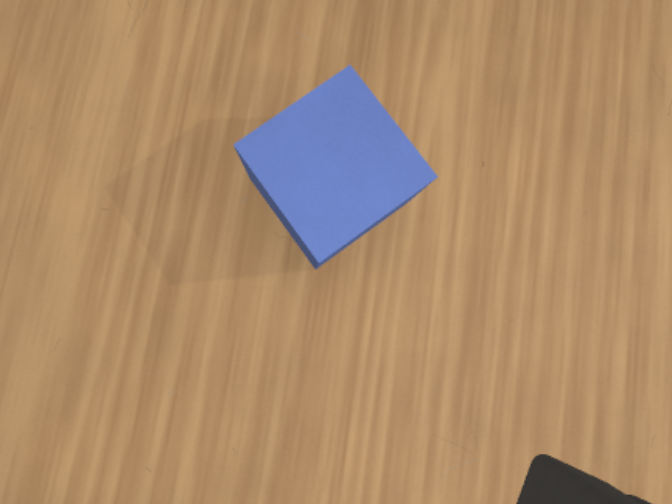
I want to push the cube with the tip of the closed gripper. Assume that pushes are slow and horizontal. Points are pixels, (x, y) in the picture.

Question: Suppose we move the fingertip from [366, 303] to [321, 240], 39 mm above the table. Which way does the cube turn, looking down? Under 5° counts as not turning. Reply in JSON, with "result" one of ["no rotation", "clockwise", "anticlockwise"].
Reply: {"result": "clockwise"}
